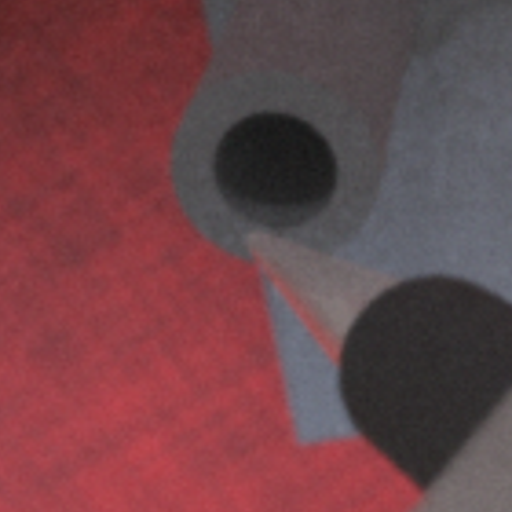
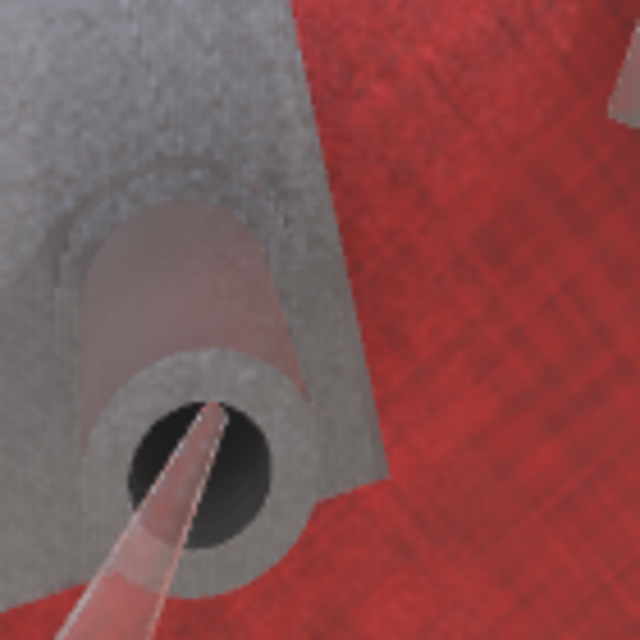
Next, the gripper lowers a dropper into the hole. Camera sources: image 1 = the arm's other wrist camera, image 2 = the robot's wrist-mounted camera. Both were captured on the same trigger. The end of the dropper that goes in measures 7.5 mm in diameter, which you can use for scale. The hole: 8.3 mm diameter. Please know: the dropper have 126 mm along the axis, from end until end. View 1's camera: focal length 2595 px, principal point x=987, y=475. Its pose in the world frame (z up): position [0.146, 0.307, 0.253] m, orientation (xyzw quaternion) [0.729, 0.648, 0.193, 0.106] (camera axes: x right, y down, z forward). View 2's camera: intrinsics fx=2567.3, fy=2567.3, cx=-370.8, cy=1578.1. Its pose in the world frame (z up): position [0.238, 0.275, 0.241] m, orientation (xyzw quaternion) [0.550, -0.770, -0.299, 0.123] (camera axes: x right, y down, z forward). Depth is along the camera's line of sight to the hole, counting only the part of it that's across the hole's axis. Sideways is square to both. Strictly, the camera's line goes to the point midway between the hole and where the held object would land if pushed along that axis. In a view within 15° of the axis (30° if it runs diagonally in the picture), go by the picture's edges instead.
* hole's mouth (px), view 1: x=275, y=170
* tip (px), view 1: x=257, y=242
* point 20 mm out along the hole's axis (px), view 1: x=242, y=267
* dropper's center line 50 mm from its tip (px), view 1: x=433, y=369
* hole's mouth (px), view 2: x=200, y=476
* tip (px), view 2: x=213, y=415
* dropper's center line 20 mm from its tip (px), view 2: x=125, y=598
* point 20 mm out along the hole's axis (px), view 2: x=213, y=573
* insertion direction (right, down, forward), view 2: [0.14, -0.60, 0.79]
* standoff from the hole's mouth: 3.5 mm
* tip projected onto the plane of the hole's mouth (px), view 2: x=211, y=401
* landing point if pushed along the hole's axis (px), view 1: x=262, y=225
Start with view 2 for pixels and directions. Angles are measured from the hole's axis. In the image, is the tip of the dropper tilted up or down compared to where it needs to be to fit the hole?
up
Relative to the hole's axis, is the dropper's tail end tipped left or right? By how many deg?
left, 13 deg
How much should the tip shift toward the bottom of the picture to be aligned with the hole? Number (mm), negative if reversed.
4.1
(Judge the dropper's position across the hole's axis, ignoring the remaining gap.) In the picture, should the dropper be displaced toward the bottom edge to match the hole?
Yes
